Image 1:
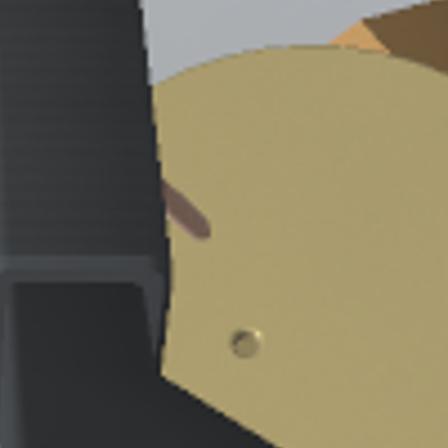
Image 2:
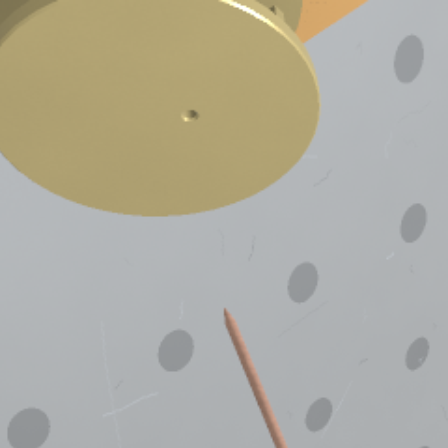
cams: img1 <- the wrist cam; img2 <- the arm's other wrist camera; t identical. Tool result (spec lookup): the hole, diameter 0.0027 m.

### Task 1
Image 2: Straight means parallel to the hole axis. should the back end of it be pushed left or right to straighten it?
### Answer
left
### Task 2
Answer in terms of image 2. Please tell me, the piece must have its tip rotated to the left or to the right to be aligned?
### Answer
To the right.
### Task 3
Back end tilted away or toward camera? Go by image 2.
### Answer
toward
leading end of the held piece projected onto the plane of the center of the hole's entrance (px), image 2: [195, 107]
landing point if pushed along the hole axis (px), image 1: [233, 363]
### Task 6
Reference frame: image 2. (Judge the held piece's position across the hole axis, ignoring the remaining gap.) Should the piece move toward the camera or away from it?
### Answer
away
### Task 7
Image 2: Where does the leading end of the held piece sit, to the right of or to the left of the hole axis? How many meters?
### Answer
0.0014 m right
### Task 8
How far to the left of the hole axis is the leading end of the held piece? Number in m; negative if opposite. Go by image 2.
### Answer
-0.0014
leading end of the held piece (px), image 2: [224, 308]
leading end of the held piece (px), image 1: [208, 237]
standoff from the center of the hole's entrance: 0.0437 m
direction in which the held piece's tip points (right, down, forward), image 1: [0.38, 0.36, 0.85]
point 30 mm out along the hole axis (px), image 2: [209, 251]
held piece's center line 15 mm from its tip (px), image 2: [251, 375]
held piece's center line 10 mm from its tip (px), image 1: [174, 205]
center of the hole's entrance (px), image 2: [190, 115]
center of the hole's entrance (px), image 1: [246, 342]
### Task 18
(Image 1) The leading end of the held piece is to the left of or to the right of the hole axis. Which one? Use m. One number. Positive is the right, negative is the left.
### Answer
-0.0018
